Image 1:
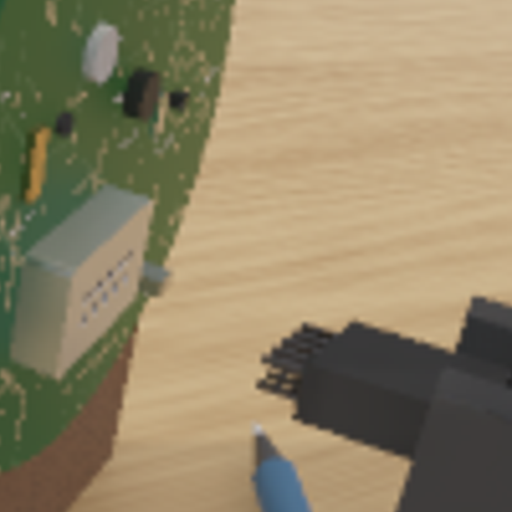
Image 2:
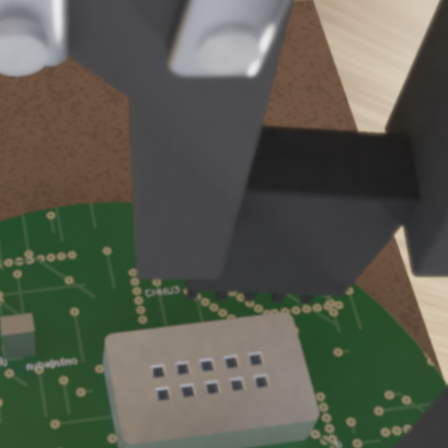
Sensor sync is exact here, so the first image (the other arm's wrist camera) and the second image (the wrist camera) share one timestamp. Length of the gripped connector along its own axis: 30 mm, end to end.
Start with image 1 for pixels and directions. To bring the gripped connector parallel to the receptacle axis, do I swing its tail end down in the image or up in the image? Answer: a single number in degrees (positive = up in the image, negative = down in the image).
-2

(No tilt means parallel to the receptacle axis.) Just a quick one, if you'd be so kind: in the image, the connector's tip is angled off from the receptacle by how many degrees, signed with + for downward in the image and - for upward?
+2°

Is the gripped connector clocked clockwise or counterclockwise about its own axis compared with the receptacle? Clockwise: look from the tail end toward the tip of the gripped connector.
Clockwise

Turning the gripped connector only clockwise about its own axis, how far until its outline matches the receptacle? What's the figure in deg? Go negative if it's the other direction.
-7

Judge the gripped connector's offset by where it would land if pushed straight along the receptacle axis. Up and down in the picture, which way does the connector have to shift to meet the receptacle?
Up

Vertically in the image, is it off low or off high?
Low

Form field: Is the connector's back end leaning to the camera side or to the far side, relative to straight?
The back end leans 8° to the camera side.

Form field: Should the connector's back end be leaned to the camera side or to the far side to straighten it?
The back end should be leaned 8° to the far side.

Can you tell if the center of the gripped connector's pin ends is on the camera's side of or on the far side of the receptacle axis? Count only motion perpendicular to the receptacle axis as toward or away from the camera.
Camera's side

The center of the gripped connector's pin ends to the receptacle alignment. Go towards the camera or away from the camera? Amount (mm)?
Away, 1.2 mm

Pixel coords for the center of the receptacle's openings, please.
(107, 286)

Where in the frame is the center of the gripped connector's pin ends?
(280, 354)

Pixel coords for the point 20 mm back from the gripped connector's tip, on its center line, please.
(421, 399)

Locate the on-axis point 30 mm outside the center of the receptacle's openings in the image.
(310, 359)

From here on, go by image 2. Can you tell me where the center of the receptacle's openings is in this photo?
(210, 376)

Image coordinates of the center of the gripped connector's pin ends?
(246, 284)

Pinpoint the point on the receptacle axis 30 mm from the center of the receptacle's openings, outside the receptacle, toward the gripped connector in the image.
(239, 268)

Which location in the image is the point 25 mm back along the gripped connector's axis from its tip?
(312, 185)

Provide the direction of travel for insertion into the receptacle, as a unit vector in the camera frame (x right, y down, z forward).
[0.01, 0.52, 0.85]

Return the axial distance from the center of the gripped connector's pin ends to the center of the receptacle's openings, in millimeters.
26.1 mm

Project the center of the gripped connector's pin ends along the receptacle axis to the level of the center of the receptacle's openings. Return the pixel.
(219, 375)

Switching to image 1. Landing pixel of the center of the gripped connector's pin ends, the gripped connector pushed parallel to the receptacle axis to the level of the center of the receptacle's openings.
(103, 289)

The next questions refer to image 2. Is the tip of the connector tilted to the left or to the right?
The tip is tilted to the left.
